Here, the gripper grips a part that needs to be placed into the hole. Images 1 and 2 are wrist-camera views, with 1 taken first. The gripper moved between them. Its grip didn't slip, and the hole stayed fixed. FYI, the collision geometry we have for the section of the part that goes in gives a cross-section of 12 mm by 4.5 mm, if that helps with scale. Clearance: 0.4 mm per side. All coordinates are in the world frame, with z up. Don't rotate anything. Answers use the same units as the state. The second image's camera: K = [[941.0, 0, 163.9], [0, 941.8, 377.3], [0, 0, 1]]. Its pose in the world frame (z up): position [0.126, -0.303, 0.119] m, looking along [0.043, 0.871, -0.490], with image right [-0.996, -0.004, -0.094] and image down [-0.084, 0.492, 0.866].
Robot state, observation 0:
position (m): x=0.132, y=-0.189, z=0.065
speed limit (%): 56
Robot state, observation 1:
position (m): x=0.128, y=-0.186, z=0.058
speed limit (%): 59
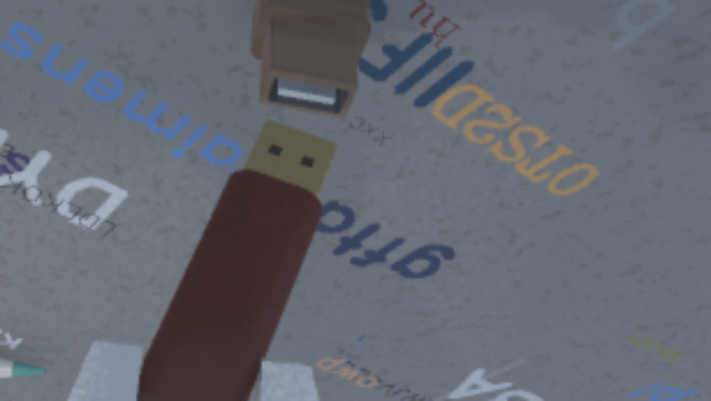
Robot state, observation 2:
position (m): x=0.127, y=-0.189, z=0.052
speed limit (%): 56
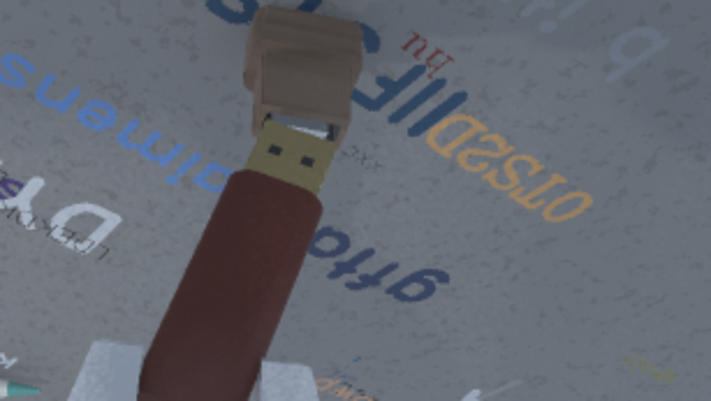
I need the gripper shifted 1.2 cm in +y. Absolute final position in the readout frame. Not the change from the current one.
x=0.127, y=-0.177, z=0.052

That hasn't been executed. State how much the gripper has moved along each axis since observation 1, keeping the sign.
x=-0.001, y=-0.003, z=-0.006

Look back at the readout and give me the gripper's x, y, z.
x=0.127, y=-0.189, z=0.052
